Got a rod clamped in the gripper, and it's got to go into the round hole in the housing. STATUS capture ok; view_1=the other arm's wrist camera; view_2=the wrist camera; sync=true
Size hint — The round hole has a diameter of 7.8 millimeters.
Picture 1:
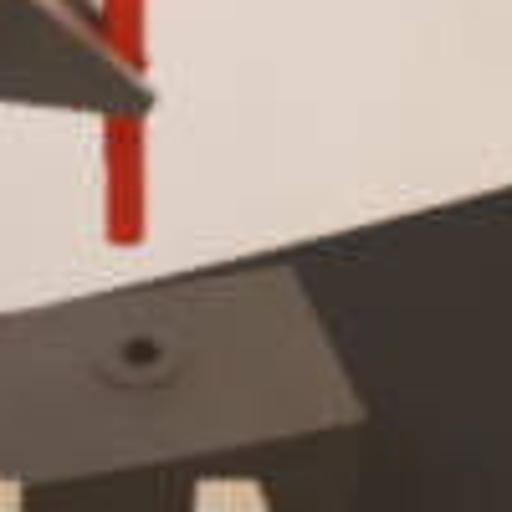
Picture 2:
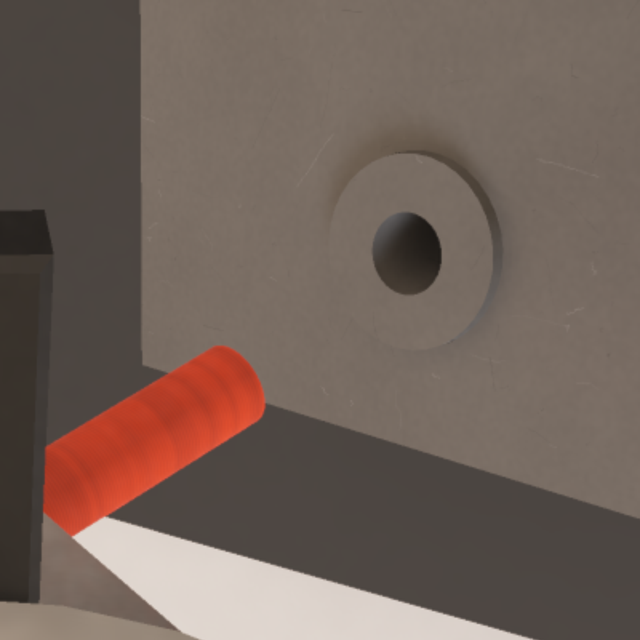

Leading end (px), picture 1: x=124, y=238
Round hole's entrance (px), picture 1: x=140, y=352
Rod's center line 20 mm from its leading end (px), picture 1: x=124, y=138
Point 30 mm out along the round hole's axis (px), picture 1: x=136, y=234
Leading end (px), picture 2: x=233, y=384
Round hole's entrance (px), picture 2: x=406, y=254
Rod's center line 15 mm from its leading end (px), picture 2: x=101, y=465
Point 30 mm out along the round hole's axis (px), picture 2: x=178, y=328
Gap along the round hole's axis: 24.1 mm
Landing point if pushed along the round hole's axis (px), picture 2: x=409, y=320
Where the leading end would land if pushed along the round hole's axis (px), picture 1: x=128, y=331

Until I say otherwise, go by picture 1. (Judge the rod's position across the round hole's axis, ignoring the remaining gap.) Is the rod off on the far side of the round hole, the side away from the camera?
Yes

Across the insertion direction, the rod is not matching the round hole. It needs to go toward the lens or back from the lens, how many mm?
Toward the lens, 6.0 mm.

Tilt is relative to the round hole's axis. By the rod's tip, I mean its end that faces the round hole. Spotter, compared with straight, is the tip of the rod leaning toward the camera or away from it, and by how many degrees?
Toward the camera, 14.5°

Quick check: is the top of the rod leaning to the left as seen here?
No.

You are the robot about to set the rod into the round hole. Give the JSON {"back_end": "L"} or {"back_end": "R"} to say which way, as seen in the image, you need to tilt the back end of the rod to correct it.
{"back_end": "L"}

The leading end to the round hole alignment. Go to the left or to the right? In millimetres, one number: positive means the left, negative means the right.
-2.1

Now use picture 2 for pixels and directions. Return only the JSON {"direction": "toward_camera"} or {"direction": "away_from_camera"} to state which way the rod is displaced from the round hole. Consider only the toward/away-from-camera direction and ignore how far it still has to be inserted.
{"direction": "away_from_camera"}

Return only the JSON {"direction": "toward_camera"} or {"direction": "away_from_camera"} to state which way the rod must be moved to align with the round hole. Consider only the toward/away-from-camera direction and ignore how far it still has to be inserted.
{"direction": "toward_camera"}

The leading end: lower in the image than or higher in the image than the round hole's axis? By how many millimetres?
Lower, 6.1 mm

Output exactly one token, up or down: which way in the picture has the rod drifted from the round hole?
down
